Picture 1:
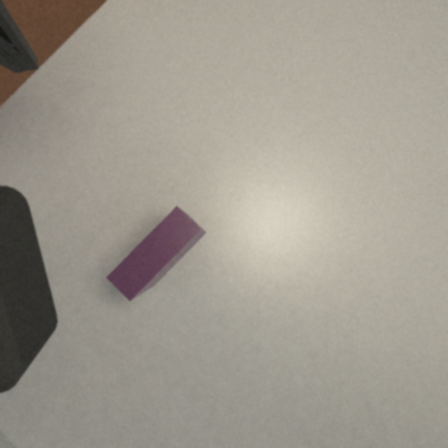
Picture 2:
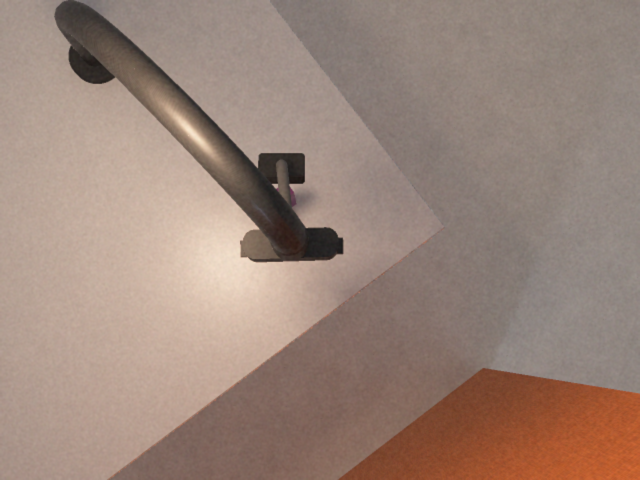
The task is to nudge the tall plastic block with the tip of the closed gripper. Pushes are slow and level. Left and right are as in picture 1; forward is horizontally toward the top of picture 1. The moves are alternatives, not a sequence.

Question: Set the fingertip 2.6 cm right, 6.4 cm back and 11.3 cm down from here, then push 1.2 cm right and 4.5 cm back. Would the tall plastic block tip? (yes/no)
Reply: yes

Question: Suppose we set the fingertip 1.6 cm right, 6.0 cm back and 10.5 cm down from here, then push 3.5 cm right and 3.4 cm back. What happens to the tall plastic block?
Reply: It starts to tip over.

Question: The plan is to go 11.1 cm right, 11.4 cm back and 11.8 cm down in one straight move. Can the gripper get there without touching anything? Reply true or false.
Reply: false

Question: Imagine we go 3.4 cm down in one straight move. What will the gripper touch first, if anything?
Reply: Nothing
